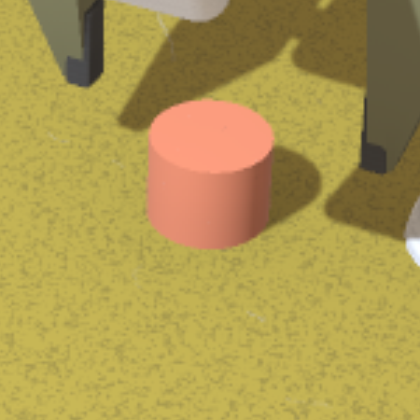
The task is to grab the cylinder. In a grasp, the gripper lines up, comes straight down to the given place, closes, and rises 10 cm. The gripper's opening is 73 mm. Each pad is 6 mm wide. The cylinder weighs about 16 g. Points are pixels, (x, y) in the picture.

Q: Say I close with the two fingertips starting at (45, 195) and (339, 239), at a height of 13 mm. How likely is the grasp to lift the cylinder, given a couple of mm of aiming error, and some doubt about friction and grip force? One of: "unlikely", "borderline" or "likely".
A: unlikely
